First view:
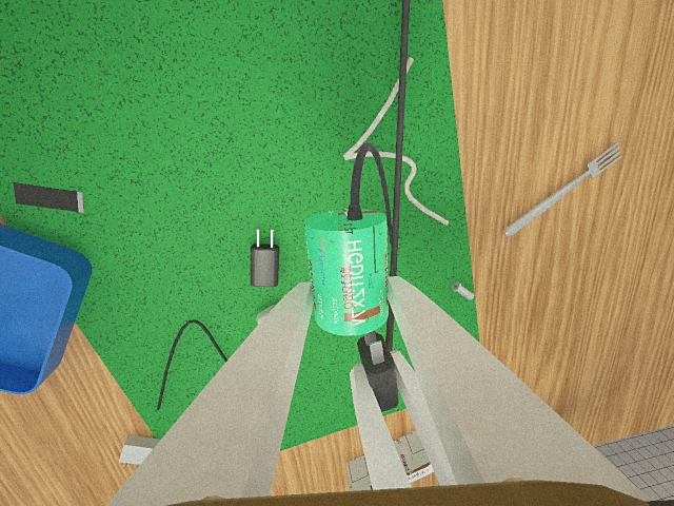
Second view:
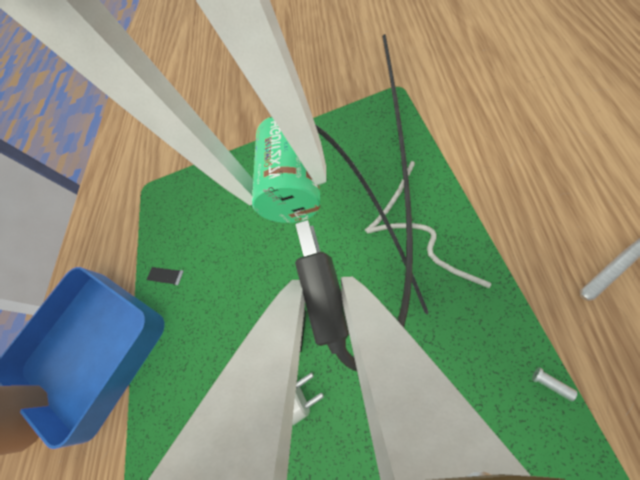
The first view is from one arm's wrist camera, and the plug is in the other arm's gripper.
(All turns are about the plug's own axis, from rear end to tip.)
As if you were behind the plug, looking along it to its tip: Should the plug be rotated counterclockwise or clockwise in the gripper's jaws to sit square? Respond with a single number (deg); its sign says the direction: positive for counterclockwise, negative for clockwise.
-10

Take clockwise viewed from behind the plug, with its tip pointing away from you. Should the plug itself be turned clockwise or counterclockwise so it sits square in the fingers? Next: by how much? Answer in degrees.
clockwise, 10 degrees

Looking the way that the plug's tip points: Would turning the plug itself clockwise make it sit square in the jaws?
yes

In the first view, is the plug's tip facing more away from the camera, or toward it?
toward
